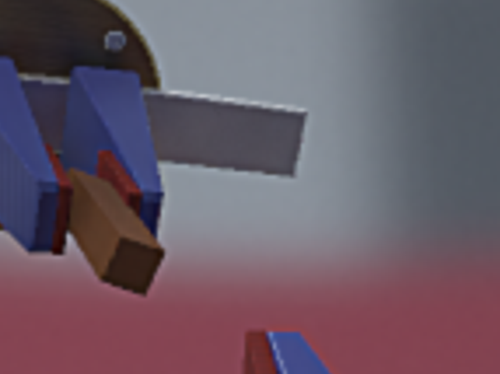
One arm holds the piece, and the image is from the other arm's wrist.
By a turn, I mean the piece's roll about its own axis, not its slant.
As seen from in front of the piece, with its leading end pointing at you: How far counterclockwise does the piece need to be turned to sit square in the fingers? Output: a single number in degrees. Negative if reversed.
15.6
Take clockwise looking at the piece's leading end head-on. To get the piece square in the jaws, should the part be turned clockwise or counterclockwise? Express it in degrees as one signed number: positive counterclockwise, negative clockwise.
15.6
